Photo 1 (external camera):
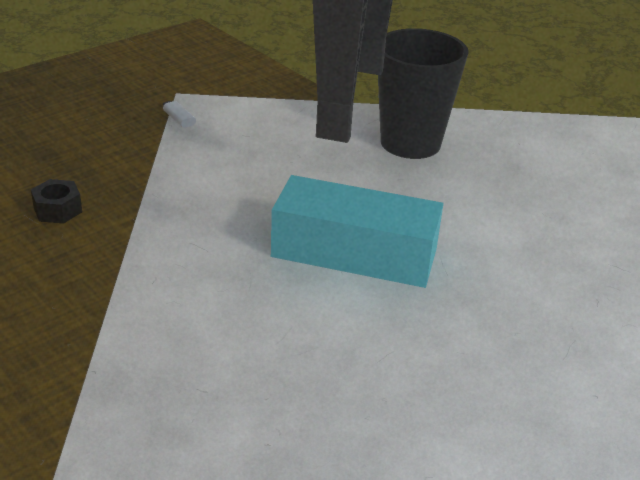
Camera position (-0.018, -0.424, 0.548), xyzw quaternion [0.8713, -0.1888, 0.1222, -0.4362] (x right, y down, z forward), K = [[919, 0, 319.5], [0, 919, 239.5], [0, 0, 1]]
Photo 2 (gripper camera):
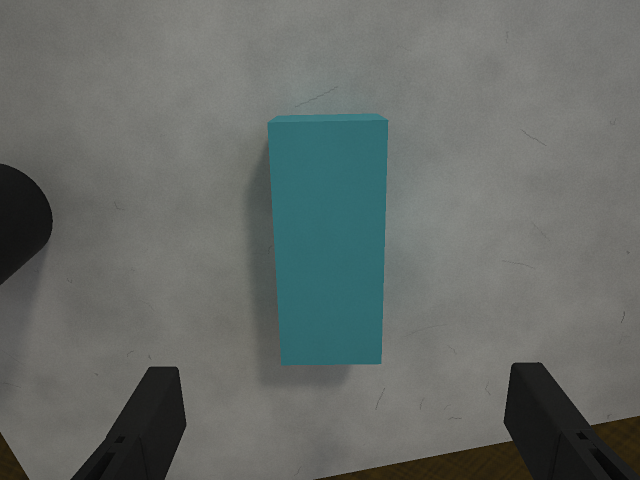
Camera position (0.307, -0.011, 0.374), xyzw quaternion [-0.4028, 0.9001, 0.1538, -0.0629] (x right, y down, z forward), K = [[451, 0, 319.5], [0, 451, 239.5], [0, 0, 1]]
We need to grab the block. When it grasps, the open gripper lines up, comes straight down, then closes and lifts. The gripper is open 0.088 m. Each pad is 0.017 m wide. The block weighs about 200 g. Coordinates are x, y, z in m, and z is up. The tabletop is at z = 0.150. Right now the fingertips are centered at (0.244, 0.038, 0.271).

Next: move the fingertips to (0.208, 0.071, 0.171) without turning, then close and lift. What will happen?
It's held firmly, and lifts cleanly.

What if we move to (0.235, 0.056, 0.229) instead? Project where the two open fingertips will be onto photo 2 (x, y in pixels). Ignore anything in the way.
(201, 364) and (436, 362)

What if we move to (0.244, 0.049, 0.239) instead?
(189, 353) and (444, 350)
